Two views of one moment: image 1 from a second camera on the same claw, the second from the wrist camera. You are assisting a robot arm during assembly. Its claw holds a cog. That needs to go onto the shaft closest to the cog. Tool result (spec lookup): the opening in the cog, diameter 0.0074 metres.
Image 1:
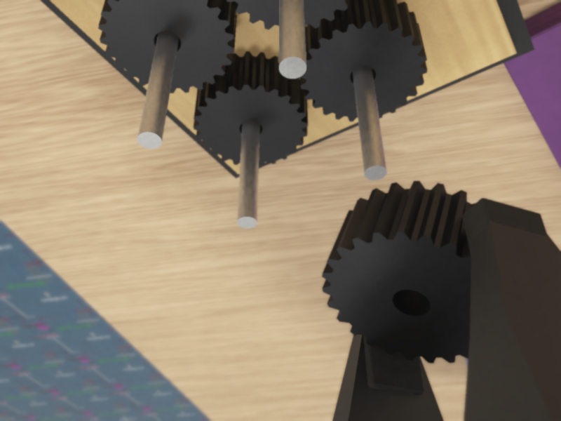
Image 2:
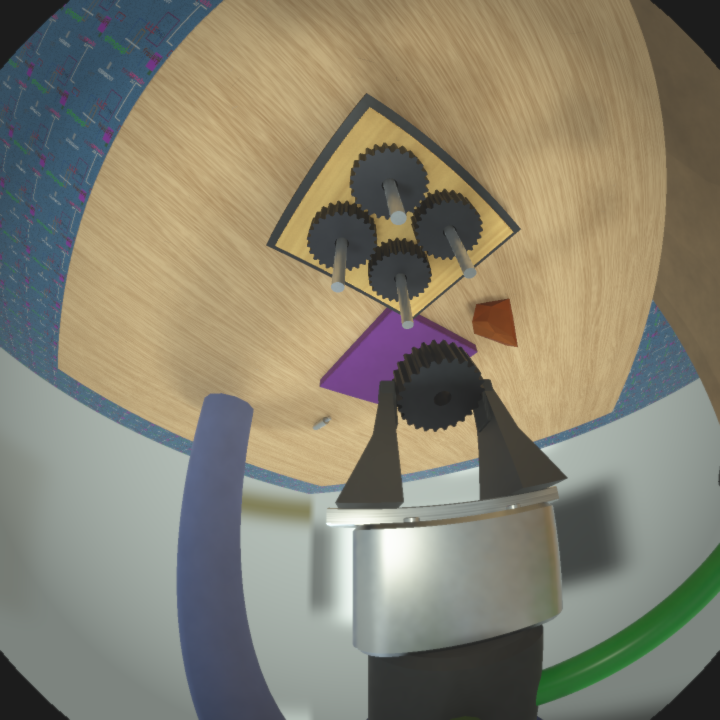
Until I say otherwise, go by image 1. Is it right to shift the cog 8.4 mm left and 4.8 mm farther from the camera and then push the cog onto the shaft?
Not yet. Swing the cog's back end 17 deg right and 16 deg farther from the camera, pivoting on its leading end. Then make that move, and slide it straight on.
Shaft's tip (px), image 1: [375, 173]
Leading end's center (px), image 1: [424, 250]
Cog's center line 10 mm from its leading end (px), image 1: [416, 283]
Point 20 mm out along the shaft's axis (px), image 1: [384, 239]
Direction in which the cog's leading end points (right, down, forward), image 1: [0.35, -0.62, 0.70]
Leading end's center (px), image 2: [432, 377]
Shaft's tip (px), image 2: [407, 324]
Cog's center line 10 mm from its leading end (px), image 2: [439, 390]
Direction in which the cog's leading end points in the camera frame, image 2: [-0.05, -0.50, 0.86]
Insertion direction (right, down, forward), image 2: [0.00, -0.80, 0.59]
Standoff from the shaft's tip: 27.3 mm
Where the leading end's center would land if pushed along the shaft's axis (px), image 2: [424, 330]
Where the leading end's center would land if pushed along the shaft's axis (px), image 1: [407, 154]
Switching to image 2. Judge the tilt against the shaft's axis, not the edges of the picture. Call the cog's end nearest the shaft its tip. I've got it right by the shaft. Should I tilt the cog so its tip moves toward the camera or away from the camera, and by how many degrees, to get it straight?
Tip toward the camera, 22°
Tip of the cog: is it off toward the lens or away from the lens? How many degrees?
Away from the lens, 22°
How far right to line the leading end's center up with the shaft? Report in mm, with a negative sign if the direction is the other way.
-7.5
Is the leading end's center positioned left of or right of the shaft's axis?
Right
